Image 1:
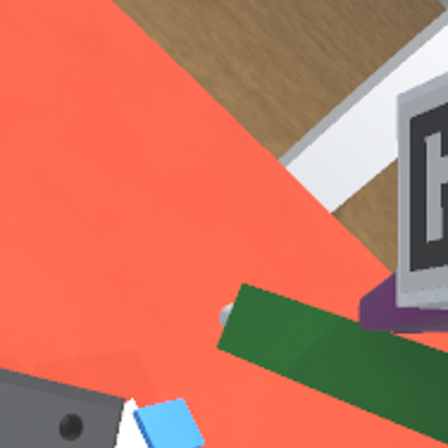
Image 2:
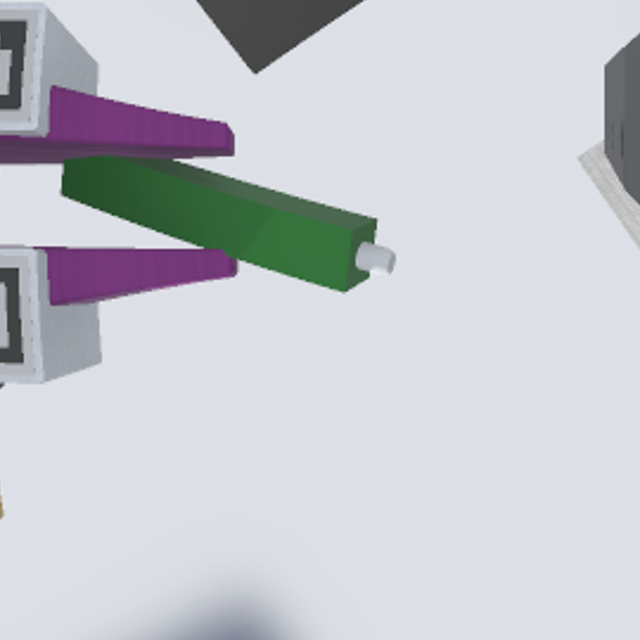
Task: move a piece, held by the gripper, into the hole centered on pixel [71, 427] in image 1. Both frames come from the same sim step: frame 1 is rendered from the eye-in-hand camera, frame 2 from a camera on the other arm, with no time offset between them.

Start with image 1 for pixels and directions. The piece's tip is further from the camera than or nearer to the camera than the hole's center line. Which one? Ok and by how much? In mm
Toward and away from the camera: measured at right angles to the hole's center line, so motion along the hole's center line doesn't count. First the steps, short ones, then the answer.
Image 1: tip at (227,315), hole at (71,427)
Image 2: tip at (391,263), hole at (606,123)
Let g be the gap along the axis, d the offset away from image 1's camera, and s the offset downward in image 1
s ≈ -18.6 mm
In image 1 it looks 15.7 mm out along the axis: 0.49 g + 0.86 d + 0.12 s = 15.7
In image 2 it looks 29.1 mm out along the axis: 1.0 g + 0.04 d = 29.1
Solving: g = 28.9 mm, d = 4.4 mm
Answer: Further, 4.4 mm

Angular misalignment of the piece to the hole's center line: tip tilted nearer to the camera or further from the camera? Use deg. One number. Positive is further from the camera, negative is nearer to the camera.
-8

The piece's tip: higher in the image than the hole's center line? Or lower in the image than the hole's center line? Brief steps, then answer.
Tip at (227,315), hole at (71,427)
Gap along the axis ≈ 29.0 mm
Pushed straight in, it lands at (112,311)
Its miss has a component of 121.3 px toward the top of the picture
Scale that way ≈ 6.52 px/mm
Offset = 121.3 / 6.52 = 18.6 mm
Answer: Higher

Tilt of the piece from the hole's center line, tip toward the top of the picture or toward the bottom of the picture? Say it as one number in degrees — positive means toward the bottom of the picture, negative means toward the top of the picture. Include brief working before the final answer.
Tip at (227,315)
30 mm back along its center line: (414,386)
If it were straight, that would be at (407,323)
The difference has a component of 59.6 px toward the bottom of the picture
At about 9.34 px/mm, that's 59.6 / 9.34 = 6.4 mm
Its tail end leans asin(6.4 / 30) = 12° that way, so its tip points toward the top of the picture
Answer: -12
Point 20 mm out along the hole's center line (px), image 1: (142,446)
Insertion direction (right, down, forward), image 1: [-0.75, -0.07, 0.65]
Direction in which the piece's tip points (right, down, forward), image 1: [-0.79, -0.29, 0.55]
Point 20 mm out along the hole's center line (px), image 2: (451,123)
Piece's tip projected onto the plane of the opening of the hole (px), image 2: (606,264)

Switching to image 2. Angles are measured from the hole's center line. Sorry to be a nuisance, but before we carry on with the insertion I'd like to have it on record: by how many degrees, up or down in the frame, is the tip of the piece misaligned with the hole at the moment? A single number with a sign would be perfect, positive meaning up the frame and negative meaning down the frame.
-13°

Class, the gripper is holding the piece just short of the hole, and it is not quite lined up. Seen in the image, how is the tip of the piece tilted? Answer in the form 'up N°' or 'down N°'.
down 13°
